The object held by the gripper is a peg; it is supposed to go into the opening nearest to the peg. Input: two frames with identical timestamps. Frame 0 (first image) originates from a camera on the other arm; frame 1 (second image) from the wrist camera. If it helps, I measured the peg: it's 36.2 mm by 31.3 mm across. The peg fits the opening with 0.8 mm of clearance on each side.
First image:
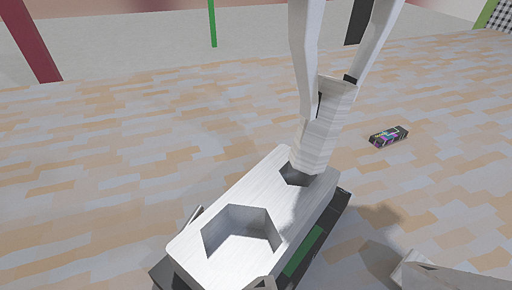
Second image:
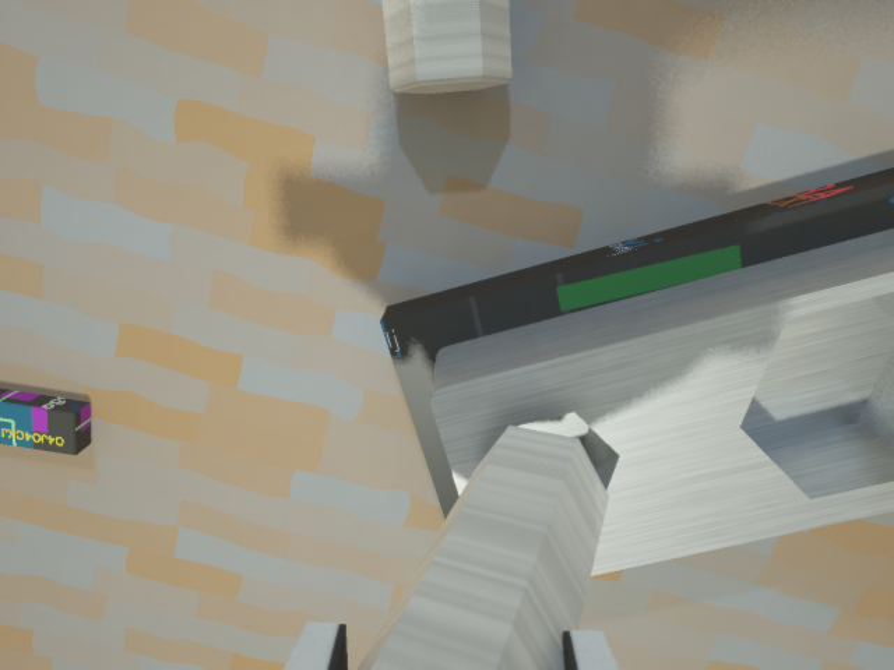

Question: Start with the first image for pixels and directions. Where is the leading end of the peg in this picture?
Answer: (305, 165)
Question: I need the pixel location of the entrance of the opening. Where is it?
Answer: (297, 172)
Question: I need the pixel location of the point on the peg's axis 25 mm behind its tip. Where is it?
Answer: (313, 142)
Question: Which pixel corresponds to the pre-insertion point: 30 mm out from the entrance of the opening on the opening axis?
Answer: (302, 149)
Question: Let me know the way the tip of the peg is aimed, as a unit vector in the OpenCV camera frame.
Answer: [-0.24, 0.89, 0.39]
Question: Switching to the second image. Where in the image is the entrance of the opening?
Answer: (554, 471)
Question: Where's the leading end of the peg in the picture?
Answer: (541, 479)
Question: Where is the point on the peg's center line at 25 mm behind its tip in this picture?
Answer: (516, 539)
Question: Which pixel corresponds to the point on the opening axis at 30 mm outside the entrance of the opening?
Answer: (571, 535)
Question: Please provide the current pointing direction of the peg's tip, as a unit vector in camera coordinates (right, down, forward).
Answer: [0.37, -0.37, 0.85]
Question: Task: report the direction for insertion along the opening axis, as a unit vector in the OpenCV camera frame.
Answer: [0.03, -0.30, 0.95]
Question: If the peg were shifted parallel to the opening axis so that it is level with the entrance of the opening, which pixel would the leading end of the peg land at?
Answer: (537, 461)
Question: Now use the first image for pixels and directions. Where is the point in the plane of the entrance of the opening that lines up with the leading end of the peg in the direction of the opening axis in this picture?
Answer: (303, 172)
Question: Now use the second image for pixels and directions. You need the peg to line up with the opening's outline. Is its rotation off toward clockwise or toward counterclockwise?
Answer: It's off toward clockwise.
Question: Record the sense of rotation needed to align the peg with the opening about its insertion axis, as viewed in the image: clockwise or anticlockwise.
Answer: anticlockwise
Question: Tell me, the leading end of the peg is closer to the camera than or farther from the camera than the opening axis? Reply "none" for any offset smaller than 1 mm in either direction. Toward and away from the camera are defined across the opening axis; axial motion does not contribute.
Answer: Closer
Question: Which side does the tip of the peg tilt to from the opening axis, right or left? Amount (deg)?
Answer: 21° right
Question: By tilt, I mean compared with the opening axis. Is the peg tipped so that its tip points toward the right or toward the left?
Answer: Its tip points toward the right.
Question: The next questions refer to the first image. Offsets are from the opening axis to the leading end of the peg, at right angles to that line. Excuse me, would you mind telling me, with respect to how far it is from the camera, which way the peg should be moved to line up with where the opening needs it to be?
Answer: Nearer the camera
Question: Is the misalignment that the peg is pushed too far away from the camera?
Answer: Yes
